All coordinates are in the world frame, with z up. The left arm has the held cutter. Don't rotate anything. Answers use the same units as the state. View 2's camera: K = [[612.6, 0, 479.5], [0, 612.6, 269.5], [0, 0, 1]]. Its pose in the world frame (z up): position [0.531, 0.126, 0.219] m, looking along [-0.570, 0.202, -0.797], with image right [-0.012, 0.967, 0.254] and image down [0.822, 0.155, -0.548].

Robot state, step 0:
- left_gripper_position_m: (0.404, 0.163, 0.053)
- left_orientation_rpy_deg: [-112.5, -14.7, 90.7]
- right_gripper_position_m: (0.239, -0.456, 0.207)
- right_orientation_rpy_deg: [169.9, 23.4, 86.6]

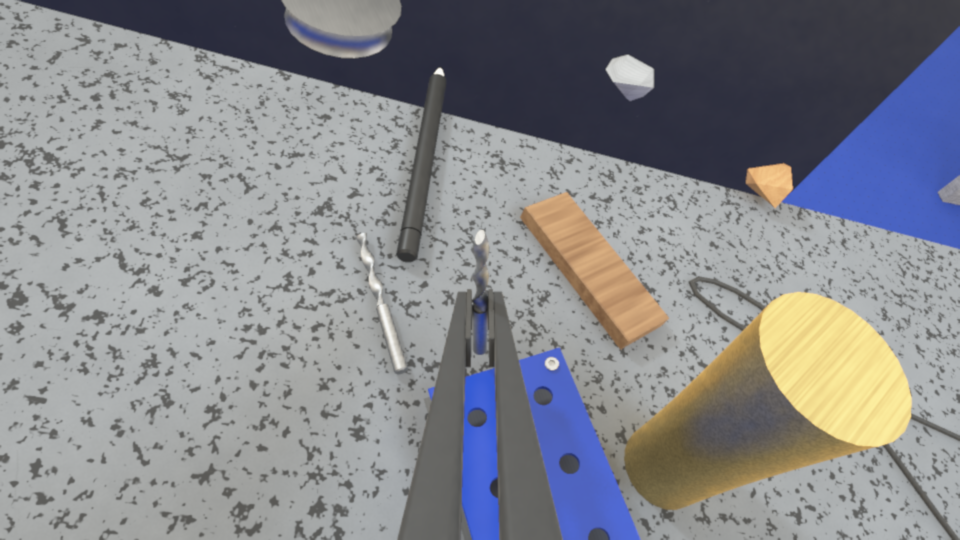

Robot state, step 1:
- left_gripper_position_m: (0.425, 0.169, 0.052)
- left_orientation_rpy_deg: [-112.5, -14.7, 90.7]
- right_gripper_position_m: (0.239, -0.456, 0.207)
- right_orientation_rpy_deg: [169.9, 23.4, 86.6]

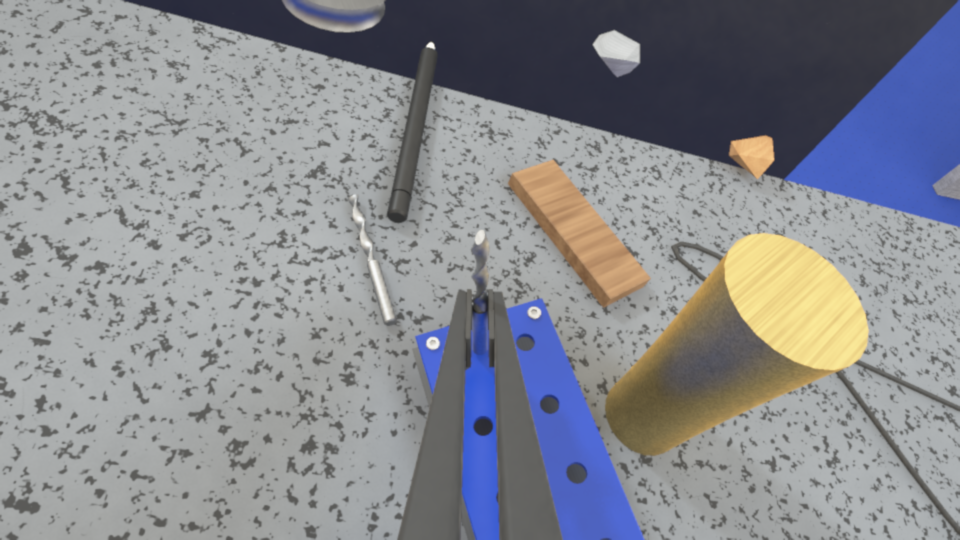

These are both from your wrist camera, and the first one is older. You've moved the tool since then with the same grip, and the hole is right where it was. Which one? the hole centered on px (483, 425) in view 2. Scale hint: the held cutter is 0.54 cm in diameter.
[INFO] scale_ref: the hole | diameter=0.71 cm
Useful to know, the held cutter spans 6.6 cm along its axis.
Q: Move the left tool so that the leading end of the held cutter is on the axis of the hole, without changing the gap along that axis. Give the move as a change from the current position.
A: (0.028, 0.002, -0.002)

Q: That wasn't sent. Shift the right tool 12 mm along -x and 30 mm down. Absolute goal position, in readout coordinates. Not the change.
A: (0.227, -0.456, 0.177)
